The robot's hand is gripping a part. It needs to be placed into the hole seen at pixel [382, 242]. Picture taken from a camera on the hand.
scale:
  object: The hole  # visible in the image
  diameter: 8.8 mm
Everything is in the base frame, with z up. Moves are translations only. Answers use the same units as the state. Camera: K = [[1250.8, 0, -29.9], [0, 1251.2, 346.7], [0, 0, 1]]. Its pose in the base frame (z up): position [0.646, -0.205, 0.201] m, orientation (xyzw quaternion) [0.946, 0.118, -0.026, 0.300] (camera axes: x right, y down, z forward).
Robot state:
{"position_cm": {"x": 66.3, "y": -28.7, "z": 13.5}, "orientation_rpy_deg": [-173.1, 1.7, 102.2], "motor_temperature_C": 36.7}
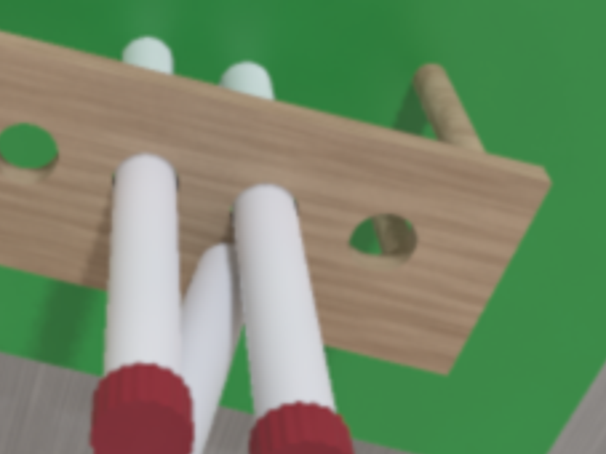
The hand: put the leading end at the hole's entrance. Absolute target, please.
{"x": 68.2, "y": -27.9, "z": 13.3}
